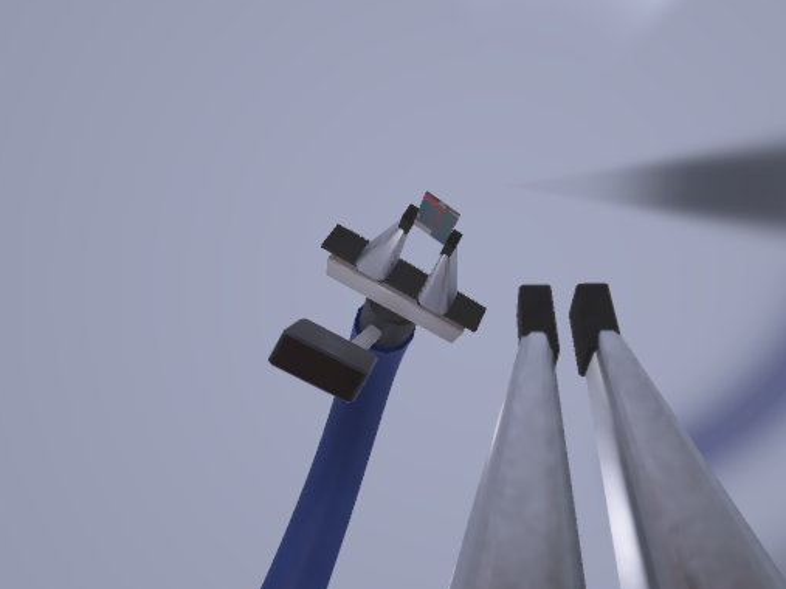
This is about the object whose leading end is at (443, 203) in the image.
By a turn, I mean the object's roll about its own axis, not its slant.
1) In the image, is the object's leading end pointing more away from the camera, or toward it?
toward

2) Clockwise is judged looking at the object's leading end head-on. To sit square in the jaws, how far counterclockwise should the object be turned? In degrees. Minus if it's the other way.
6.5
